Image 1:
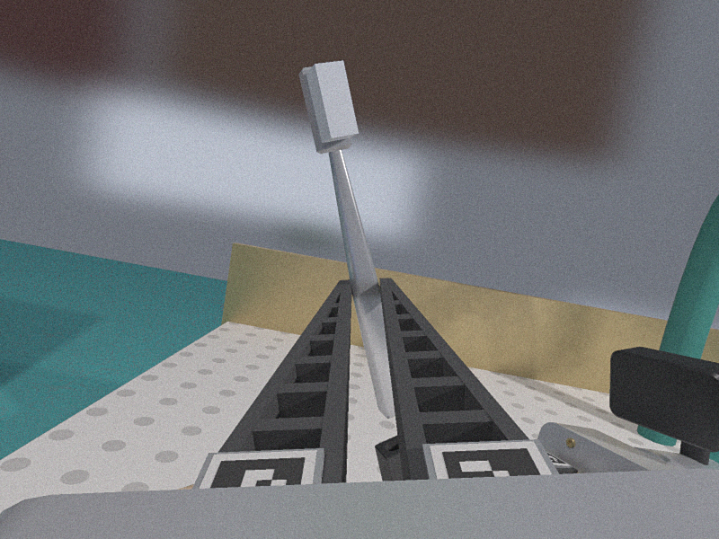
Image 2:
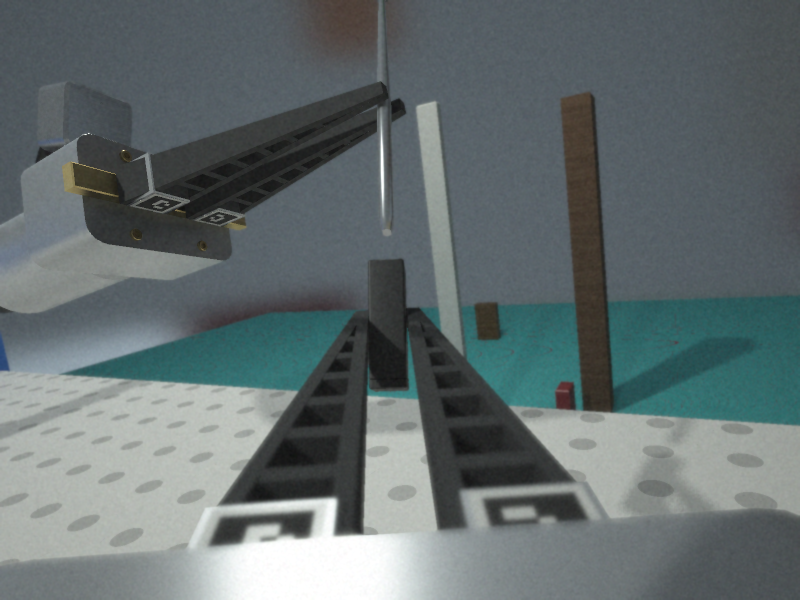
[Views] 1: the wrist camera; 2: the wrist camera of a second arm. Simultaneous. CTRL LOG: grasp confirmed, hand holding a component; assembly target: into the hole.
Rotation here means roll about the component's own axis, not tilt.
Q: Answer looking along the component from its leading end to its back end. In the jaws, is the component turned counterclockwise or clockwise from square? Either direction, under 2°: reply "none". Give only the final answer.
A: Clockwise
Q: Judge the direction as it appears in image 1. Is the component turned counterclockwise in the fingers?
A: Yes
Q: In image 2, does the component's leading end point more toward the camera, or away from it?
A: Toward
